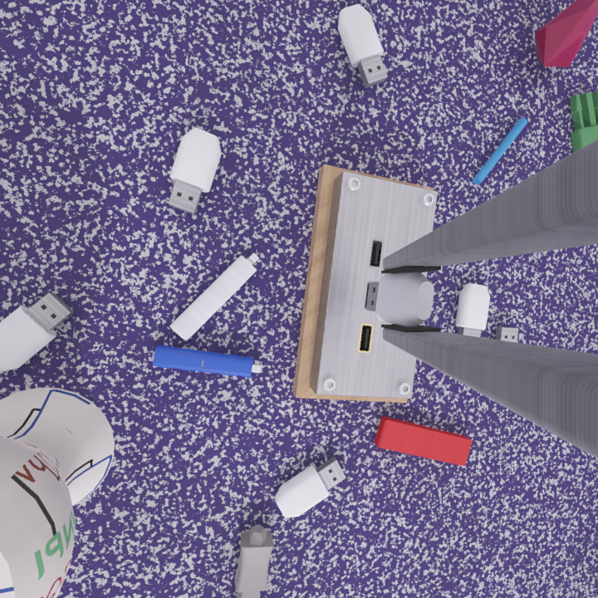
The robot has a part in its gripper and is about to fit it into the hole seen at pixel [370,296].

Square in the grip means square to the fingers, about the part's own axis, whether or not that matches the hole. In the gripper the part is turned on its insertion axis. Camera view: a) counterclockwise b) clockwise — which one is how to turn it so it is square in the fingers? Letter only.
a

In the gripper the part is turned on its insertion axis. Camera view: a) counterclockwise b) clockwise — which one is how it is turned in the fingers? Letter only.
b

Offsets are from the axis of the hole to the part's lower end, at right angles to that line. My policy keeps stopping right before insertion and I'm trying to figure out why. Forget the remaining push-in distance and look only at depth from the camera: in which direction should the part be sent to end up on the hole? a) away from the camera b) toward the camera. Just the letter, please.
a
